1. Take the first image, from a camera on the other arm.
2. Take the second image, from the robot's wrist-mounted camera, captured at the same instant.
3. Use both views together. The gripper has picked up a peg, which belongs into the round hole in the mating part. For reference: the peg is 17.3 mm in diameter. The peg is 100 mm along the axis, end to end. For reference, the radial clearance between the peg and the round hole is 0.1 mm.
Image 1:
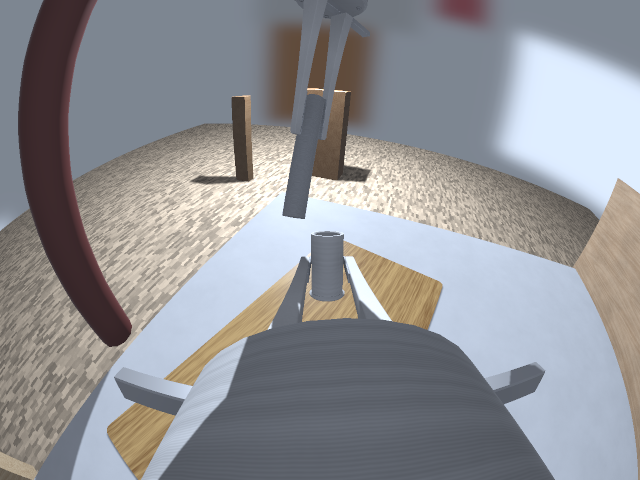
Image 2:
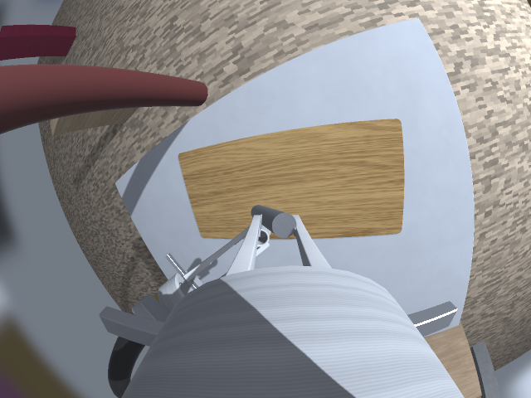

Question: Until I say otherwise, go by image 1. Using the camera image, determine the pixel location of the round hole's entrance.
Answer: [327, 233]

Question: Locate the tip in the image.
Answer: [293, 217]

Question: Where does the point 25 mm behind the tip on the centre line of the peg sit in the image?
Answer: [298, 184]

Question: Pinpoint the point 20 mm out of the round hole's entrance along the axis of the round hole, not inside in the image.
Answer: [327, 203]

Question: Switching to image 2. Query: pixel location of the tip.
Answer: [258, 212]

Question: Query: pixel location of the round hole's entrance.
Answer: [259, 237]

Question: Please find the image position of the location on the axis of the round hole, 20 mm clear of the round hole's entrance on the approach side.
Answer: [258, 241]

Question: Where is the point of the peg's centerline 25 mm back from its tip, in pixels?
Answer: [262, 214]

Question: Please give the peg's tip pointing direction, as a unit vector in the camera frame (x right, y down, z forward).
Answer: [-0.22, -0.02, 0.98]

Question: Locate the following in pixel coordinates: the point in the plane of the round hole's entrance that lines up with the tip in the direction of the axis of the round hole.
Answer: [258, 211]

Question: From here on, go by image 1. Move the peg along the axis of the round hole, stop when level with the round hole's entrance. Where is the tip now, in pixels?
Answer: [293, 229]

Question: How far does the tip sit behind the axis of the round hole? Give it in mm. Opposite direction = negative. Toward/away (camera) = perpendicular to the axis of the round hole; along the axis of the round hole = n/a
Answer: +21

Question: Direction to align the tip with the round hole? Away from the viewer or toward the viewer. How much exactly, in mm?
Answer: 21 mm toward

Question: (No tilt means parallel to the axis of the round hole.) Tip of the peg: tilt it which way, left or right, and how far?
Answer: 9° to the right

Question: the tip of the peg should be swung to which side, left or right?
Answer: right

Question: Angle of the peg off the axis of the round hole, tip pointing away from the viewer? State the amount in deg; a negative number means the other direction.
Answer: -10

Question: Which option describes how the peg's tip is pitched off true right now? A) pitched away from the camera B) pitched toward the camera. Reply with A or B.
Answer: B
